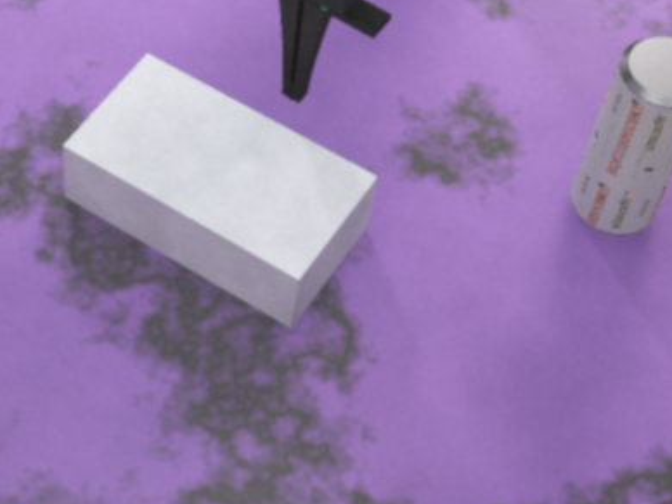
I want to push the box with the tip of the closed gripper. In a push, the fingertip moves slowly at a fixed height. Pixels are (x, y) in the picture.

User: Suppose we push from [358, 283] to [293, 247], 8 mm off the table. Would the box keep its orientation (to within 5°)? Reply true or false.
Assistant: true
